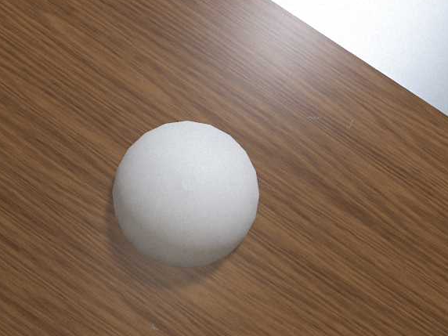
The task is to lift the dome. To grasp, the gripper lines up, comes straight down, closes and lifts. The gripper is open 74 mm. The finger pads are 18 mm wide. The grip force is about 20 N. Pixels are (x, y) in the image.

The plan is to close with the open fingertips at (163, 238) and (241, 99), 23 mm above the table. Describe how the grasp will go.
A finger hits the dome on the way in.
